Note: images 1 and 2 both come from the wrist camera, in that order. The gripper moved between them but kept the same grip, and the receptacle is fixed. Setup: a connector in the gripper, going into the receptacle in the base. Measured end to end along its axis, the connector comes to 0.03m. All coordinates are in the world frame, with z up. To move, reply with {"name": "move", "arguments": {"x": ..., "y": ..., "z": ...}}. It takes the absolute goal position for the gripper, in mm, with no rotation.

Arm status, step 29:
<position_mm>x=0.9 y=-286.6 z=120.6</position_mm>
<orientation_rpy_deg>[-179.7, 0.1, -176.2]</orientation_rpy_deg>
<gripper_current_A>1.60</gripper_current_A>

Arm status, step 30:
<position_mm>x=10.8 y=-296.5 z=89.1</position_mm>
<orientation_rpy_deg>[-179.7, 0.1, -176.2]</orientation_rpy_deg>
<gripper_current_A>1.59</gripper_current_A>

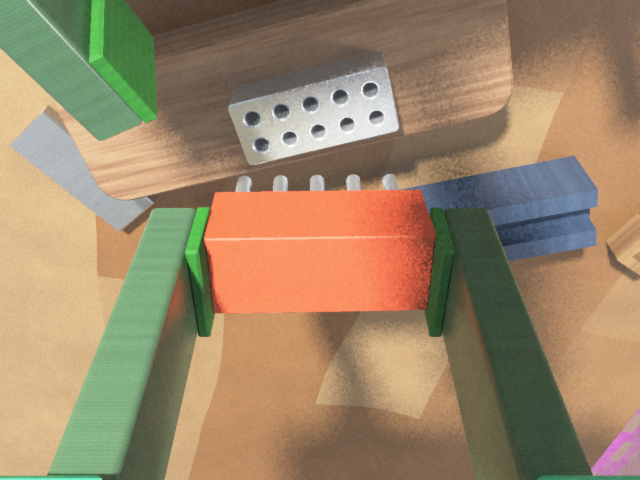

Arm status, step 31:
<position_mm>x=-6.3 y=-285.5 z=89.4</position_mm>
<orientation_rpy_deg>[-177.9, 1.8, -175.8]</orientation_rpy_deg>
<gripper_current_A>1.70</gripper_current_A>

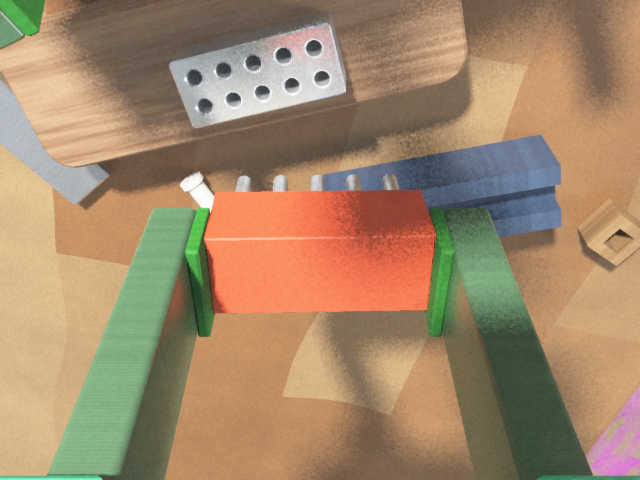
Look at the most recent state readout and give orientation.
[-177.9, 1.8, -175.8]

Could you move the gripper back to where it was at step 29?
{"name": "move", "arguments": {"x": 0.9, "y": -286.6, "z": 120.6}}

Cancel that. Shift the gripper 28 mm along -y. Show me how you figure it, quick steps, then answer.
Now at x=-6.3 y=-285.5 z=89.4
Move by x=0.0 y=-28.0 z=0.0
x: -6.3 + 0.0 = -6.3
y: -285.5 - 28.0 = -313.5
z: 89.4 + 0.0 = 89.4
=> {"name": "move", "arguments": {"x": -6.3, "y": -313.5, "z": 89.4}}
